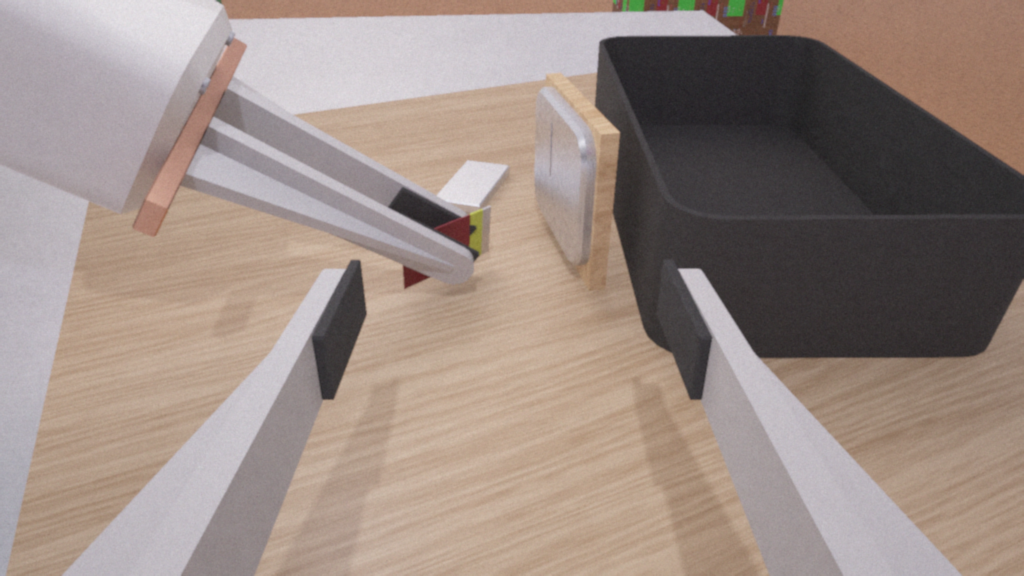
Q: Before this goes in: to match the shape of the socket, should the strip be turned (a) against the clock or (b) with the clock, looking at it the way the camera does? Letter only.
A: a
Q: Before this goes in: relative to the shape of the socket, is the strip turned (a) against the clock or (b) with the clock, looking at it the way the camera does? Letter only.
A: b
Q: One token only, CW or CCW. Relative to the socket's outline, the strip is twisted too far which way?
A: CW
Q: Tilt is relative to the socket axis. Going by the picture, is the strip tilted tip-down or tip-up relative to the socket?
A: tip-up
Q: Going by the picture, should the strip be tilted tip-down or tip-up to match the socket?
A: tip-down
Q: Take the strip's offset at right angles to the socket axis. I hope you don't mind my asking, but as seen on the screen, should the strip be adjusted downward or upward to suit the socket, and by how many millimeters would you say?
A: Upward, 28.6 mm
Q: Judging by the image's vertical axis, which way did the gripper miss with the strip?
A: Down
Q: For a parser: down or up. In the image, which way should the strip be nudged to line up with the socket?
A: up
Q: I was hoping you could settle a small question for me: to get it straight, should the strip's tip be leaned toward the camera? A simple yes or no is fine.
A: Yes
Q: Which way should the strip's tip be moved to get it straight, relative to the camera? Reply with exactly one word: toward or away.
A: toward
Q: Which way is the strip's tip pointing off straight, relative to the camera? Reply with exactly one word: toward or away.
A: away
